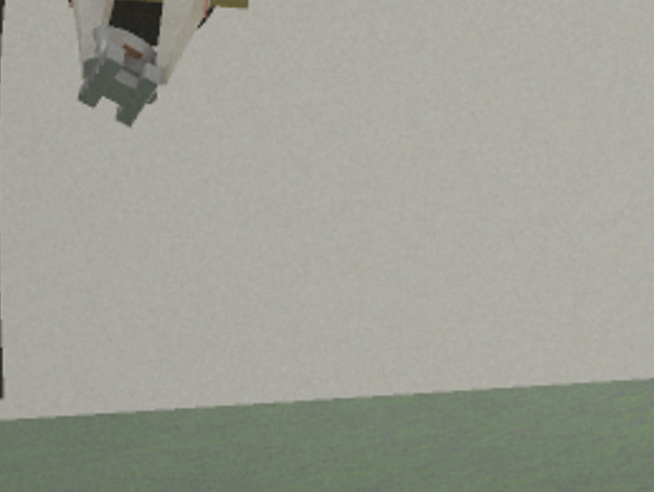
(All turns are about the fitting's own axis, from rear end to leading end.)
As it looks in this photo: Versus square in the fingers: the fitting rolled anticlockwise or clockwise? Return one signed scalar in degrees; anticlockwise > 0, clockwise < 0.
-28

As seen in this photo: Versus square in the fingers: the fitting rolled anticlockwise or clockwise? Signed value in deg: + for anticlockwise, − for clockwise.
-28
